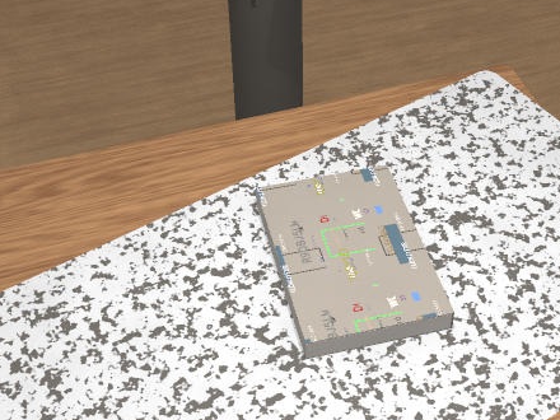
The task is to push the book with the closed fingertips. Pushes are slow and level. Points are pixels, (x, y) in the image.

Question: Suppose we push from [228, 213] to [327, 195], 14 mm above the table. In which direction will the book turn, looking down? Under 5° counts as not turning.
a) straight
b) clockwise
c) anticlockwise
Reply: b
